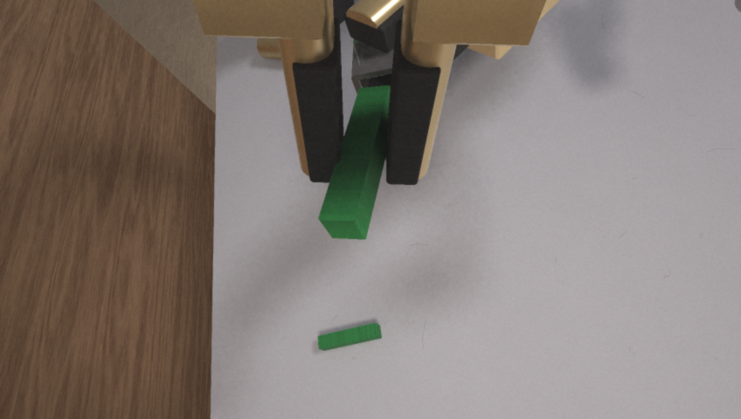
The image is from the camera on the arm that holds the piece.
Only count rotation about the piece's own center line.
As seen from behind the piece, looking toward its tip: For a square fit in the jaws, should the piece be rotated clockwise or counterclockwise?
Clockwise

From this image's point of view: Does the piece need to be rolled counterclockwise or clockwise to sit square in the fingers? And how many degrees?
Clockwise, 19°

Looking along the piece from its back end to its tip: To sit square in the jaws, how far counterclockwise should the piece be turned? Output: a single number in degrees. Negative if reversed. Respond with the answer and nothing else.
-19
